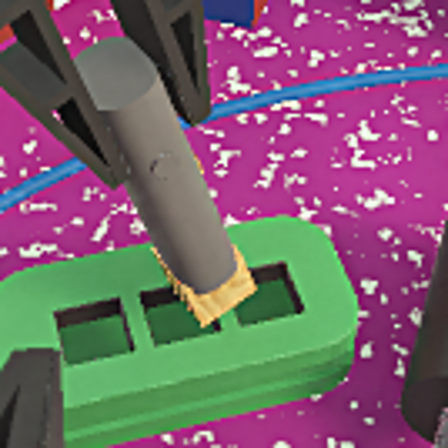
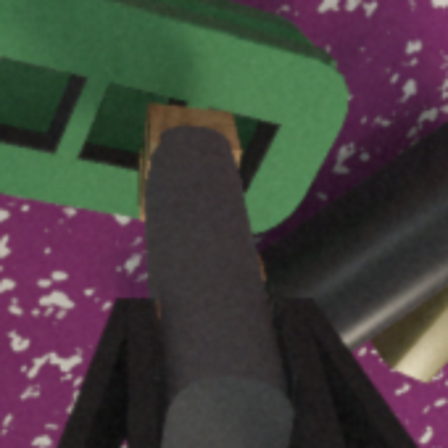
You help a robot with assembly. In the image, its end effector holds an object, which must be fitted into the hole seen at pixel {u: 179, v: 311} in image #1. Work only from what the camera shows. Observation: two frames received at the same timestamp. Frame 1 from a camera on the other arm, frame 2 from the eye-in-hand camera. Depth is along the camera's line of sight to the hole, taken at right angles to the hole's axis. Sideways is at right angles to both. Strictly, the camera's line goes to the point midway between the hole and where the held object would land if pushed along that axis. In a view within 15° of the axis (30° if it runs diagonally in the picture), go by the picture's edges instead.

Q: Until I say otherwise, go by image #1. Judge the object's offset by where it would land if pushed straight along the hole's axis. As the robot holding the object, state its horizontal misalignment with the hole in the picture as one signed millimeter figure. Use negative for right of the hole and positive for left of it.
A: -7.9 mm
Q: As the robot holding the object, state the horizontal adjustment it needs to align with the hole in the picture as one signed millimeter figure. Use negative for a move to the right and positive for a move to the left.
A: +7.9 mm
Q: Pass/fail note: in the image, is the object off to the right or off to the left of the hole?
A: Off to the right
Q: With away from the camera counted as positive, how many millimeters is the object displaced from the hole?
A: 3.7 mm
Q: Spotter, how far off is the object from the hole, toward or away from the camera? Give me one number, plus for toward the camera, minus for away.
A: -3.7 mm
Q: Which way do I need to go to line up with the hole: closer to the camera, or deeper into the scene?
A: Closer to the camera.
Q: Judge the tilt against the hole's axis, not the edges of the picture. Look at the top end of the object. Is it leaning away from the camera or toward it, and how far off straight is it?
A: Toward the camera, 5 degrees
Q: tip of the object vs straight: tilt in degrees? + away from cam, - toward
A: +5°
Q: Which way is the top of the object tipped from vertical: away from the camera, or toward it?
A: toward
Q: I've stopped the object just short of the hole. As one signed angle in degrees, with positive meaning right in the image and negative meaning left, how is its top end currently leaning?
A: -15°
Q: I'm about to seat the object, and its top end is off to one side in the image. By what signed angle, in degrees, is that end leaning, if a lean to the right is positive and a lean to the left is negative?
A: -15°
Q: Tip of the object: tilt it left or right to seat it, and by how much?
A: Left by 15°
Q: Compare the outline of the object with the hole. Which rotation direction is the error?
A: Counterclockwise
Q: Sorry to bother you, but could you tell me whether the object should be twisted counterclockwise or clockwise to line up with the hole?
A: Clockwise
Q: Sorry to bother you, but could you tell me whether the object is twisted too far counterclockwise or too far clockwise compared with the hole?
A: Counterclockwise
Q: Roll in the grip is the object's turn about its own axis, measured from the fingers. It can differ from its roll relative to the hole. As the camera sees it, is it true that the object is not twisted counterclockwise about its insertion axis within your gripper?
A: Yes
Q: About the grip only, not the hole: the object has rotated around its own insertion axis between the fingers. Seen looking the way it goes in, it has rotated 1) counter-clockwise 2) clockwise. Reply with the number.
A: 2
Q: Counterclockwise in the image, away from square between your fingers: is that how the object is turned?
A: No
